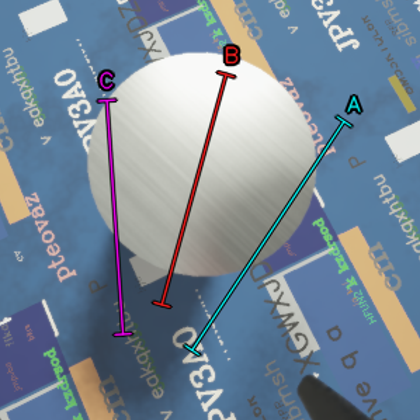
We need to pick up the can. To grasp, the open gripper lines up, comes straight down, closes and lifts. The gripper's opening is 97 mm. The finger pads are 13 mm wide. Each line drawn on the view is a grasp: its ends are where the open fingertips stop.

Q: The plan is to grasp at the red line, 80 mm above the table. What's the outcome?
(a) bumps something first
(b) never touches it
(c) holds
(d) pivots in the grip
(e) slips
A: c
